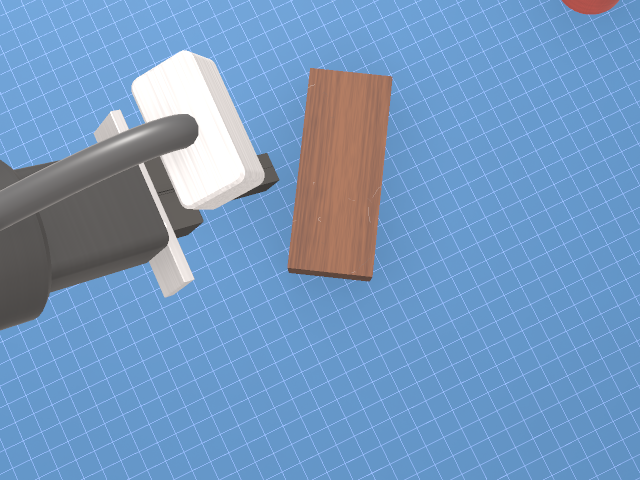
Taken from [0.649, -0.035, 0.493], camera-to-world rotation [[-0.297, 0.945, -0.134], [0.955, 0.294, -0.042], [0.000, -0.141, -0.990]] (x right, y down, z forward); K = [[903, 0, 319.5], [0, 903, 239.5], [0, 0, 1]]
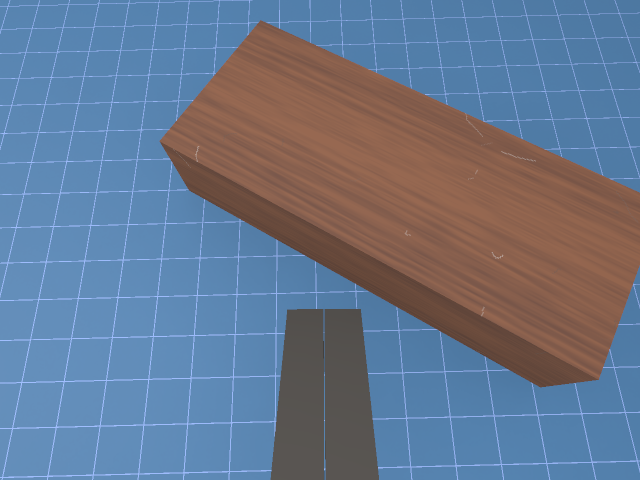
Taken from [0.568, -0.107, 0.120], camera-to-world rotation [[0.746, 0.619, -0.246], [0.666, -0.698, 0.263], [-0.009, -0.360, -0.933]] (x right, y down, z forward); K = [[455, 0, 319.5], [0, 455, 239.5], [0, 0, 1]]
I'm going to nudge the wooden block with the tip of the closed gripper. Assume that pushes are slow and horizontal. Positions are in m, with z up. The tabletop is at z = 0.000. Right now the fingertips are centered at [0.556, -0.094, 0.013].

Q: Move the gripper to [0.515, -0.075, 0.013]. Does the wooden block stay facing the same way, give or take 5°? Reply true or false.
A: false

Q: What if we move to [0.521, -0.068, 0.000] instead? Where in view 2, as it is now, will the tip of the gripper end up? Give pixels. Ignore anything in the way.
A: [292, 192]

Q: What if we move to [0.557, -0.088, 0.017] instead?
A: [343, 310]
